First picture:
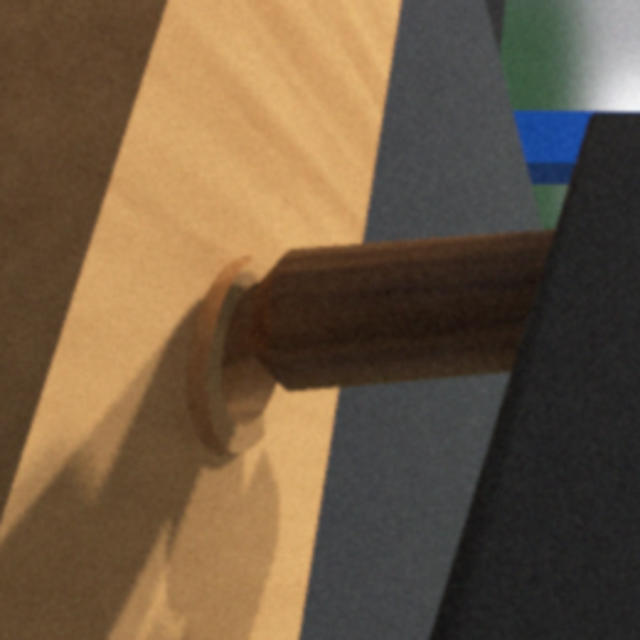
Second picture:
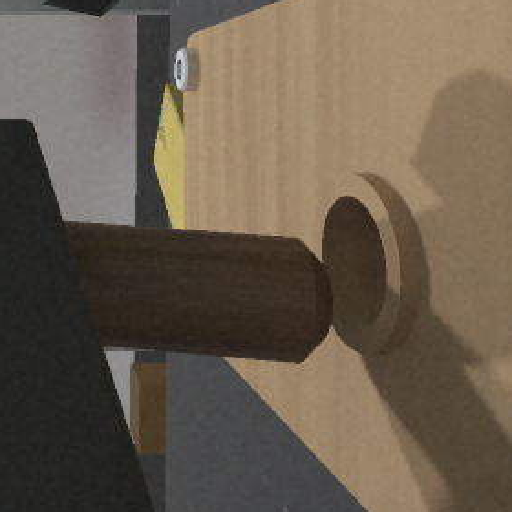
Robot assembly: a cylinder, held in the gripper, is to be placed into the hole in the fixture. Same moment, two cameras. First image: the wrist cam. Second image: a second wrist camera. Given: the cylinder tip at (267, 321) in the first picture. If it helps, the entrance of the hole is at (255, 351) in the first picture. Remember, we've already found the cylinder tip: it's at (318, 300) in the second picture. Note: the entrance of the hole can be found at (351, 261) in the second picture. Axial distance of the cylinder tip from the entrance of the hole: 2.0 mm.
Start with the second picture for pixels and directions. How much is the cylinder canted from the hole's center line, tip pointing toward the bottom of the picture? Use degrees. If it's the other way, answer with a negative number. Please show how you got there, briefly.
Tip at (318, 300)
10 mm back along its center line: (195, 291)
If it were straight, that would be at (198, 301)
The difference has a component of 9.8 px toward the top of the picture
At about 12.22 px/mm, that's 9.8 / 12.22 = 0.8 mm
Its back end leans asin(0.8 / 10) = 5° that way, so its tip points toward the bottom of the picture
Answer: 5
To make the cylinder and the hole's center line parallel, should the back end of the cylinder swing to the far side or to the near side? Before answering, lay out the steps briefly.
If it were straight, the cylinder would be seen about 67° from end-on
It's seen about 71° from end-on
Its back end leans 71 - 67 = 4° to the far side, so its tip points to the near side
Answer: Near side
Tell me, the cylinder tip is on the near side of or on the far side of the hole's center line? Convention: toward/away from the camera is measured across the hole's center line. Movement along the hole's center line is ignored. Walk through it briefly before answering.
The second picture: tip at (318, 300), hole at (351, 261)
The first picture: tip at (267, 321), hole at (255, 351)
Let g be the gap along the axis, d the offset away from the second picture's camera, and s the offset downward in the second picture
s ≈ 3.2 mm
In the second picture it looks 2.8 mm out along the axis: 0.9 g + 0.43 d - 0.01 s = 2.8
In the first picture it looks -2.2 mm across the axis (down is positive): -1.0 d + 0.03 s = -2.2
Solving: g = 2.0 mm, d = 2.3 mm
Answer: Far side
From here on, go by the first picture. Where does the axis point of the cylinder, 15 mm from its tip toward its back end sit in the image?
(472, 304)
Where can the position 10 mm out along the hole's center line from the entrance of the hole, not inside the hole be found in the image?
(385, 352)
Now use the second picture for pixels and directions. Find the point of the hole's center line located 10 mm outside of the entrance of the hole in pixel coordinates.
(228, 261)
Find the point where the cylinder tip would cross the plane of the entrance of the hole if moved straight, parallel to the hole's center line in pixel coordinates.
(342, 300)
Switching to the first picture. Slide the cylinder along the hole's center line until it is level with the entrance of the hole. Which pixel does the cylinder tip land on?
(240, 320)
